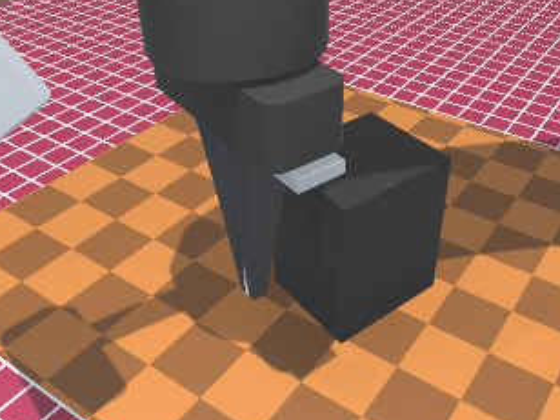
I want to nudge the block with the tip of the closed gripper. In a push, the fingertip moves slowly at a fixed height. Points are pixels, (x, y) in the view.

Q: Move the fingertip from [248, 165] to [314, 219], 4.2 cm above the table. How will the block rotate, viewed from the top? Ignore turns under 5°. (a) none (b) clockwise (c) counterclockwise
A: c

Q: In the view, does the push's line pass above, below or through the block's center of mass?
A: Below it

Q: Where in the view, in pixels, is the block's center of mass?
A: [356, 223]

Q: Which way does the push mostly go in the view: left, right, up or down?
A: right
